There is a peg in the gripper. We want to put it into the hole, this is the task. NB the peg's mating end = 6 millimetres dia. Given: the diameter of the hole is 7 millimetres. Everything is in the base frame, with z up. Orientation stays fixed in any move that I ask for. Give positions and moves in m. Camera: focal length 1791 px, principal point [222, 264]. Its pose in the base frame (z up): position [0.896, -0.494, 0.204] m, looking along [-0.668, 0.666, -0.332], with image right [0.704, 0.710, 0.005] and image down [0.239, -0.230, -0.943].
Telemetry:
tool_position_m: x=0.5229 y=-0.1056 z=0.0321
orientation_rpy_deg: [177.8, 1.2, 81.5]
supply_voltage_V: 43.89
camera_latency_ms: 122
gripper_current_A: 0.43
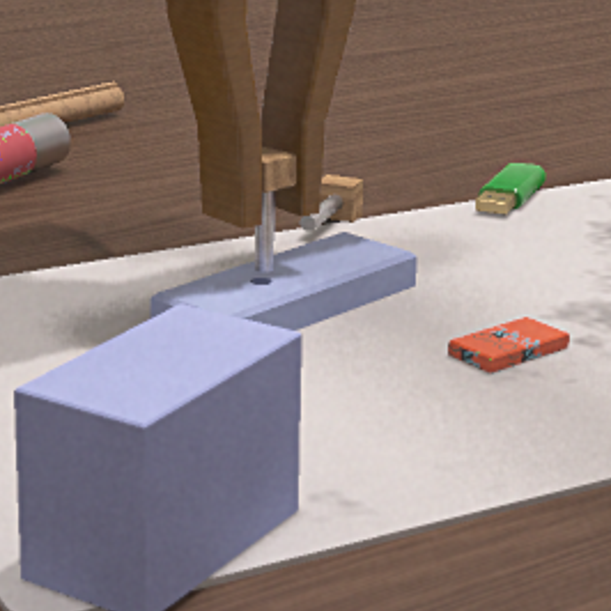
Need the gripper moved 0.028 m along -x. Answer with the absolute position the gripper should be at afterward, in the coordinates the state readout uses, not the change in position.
x=0.4949 y=-0.1056 z=0.0321

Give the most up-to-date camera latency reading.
122 ms
